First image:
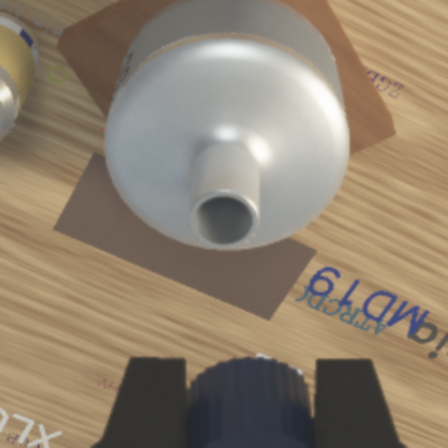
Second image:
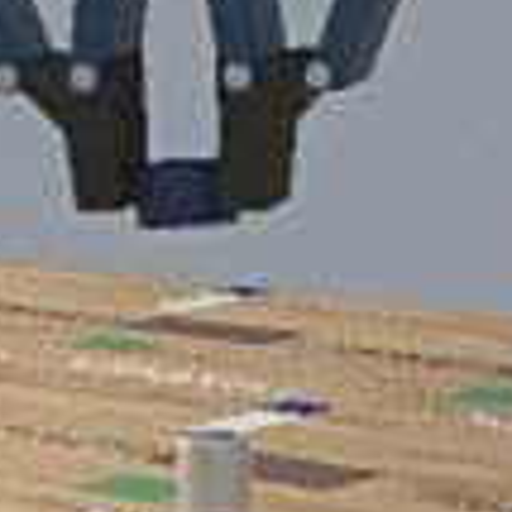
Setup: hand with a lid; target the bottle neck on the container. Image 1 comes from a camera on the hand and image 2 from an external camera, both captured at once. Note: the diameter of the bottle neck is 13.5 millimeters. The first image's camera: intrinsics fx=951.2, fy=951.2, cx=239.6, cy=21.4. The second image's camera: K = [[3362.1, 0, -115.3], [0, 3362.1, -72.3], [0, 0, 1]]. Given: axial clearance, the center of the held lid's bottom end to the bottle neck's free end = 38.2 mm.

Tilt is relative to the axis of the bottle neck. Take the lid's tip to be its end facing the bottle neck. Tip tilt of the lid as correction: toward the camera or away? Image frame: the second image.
As correction, the tip should be tilted 10° away from the camera.
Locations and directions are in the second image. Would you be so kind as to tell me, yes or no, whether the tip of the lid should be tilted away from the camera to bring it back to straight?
Yes
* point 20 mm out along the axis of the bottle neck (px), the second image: [208, 328]
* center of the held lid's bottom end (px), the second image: [187, 226]
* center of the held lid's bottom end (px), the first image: [247, 396]
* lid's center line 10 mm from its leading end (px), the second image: [184, 172]
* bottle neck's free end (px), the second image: [212, 435]
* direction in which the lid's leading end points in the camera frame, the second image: [0.05, 0.99, -0.13]
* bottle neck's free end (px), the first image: [223, 220]
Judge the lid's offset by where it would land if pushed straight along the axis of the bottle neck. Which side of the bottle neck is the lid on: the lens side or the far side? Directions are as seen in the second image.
the far side
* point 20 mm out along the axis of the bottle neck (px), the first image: [220, 291]
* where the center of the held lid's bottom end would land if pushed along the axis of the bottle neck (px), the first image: [248, 243]
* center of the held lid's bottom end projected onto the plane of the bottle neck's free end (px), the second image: [194, 429]
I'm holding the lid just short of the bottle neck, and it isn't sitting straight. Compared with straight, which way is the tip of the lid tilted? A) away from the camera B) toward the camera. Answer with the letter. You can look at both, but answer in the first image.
B
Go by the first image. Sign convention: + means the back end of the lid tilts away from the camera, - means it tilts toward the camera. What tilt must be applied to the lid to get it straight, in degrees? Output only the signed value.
-9
